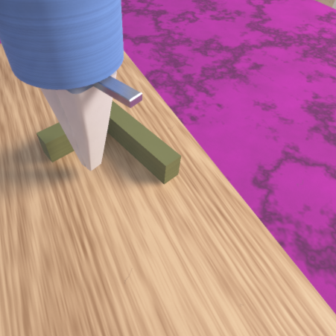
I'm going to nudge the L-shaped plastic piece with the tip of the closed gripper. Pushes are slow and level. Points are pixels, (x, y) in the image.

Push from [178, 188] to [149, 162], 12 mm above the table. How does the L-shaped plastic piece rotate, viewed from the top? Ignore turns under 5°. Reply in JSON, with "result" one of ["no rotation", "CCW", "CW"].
{"result": "no rotation"}
